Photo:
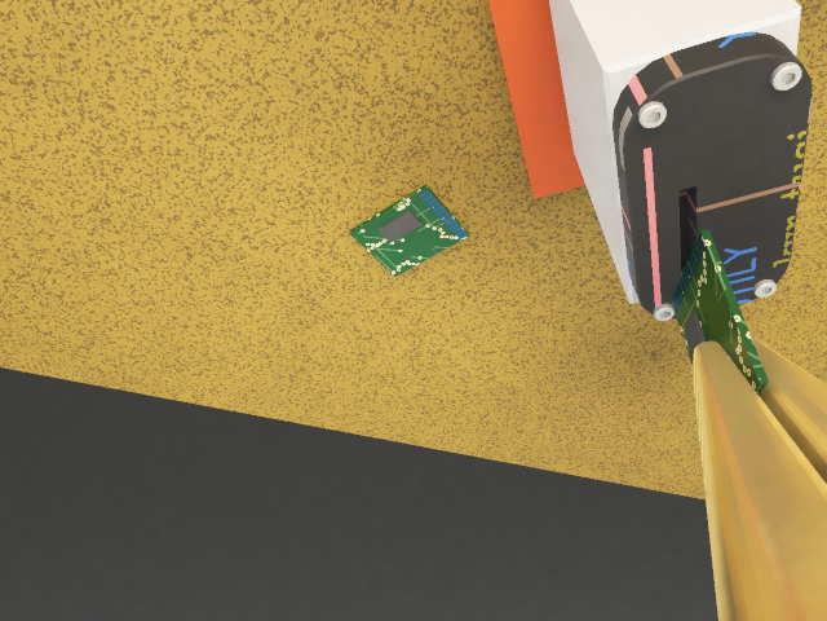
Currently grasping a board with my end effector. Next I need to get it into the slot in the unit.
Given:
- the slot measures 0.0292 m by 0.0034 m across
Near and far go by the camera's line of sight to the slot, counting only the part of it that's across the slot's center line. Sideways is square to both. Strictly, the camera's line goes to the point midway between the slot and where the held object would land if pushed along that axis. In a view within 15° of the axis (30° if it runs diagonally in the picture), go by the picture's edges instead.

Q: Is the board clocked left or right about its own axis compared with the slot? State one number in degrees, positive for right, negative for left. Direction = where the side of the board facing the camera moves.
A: 10.3
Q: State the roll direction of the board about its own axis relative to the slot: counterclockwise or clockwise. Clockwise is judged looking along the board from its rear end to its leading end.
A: Clockwise
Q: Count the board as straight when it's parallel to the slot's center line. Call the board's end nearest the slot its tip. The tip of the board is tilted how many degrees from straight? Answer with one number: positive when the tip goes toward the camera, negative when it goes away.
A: +11.9°
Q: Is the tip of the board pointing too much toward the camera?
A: Yes
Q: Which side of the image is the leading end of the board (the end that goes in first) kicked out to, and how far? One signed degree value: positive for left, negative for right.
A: -4.2°
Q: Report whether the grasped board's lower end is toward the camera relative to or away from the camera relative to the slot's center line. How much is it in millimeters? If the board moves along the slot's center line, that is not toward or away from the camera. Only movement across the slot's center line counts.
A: 2.8 mm away
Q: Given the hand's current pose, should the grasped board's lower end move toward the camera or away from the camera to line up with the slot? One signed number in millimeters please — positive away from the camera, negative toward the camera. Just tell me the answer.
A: -2.8
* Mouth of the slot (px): [689, 241]
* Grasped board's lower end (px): [687, 267]
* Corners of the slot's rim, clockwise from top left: [679, 191], [697, 187], [697, 284], [682, 288]
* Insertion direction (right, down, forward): [-0.06, -0.74, 0.67]
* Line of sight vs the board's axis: 61.7°
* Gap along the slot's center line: 4.2 mm
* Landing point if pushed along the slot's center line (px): [681, 254]
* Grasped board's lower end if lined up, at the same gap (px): [695, 254]
